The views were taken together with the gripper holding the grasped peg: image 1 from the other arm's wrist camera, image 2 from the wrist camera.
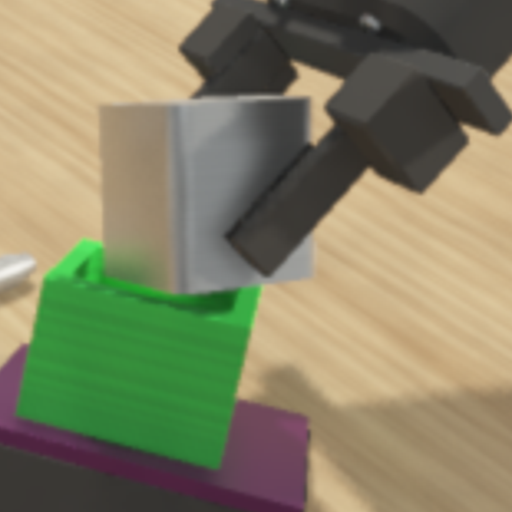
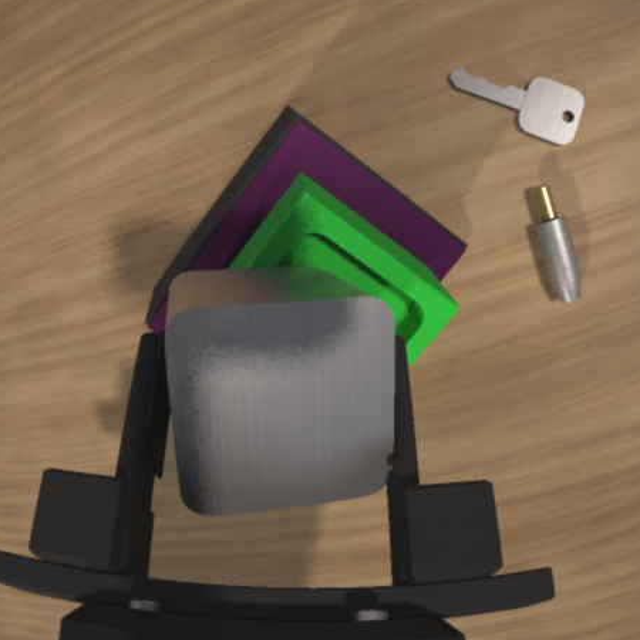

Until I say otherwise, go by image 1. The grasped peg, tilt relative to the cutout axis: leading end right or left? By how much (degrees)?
14° right
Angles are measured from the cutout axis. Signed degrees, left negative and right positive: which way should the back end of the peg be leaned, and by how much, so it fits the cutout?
+14°
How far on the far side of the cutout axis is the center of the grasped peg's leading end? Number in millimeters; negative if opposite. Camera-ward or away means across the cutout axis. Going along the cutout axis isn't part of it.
-13
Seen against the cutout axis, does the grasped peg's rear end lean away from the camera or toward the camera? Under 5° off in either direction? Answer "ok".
ok
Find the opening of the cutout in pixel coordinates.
(159, 278)
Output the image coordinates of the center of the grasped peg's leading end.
(206, 275)
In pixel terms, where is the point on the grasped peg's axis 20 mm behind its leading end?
(204, 188)
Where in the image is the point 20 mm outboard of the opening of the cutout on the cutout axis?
(177, 198)
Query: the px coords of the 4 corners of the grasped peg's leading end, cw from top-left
(96, 273), (230, 258), (324, 277), (178, 295)
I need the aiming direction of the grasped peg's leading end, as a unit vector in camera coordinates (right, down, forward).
[0.05, 0.99, 0.12]
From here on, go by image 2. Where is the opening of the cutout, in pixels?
(324, 330)
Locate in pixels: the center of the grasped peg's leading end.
(253, 348)
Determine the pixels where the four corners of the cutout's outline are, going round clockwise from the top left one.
(308, 223), (432, 313), (337, 421), (215, 344)
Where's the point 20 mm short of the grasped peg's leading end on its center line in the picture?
(267, 375)
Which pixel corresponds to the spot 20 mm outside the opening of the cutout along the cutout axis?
(330, 369)
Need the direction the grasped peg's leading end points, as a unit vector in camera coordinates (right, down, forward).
[-0.23, -0.01, 0.97]
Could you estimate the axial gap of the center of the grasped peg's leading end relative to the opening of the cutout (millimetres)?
6
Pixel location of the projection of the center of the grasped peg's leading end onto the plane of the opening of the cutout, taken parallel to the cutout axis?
(255, 337)
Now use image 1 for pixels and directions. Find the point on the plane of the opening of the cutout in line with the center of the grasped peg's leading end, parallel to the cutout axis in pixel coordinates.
(200, 301)
